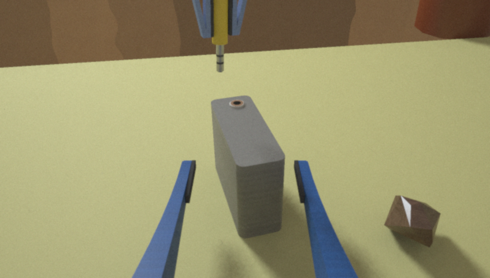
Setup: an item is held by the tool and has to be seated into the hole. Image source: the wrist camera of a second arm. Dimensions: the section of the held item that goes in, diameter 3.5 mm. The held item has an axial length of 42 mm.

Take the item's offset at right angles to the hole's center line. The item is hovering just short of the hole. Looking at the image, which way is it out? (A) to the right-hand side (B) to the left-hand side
B
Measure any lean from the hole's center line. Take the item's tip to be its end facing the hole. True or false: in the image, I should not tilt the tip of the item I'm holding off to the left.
True
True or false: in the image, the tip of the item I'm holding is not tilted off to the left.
False
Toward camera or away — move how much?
8.5 mm away from the camera.
